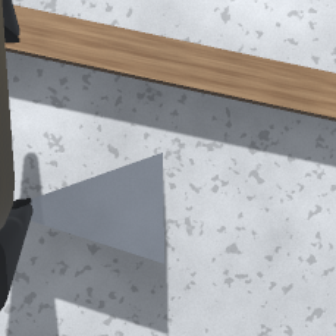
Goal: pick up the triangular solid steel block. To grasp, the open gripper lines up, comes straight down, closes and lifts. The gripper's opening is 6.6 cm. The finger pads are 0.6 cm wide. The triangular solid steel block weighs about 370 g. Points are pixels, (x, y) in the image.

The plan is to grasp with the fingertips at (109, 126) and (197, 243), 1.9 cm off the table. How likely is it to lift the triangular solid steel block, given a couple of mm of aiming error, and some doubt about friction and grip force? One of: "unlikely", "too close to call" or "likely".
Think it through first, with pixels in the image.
Way in: clear.
The fingers overlap it by 0.8 cm from their tips.
They meet a corner or a slope.
That's too steep for friction to hold.
Answer: unlikely
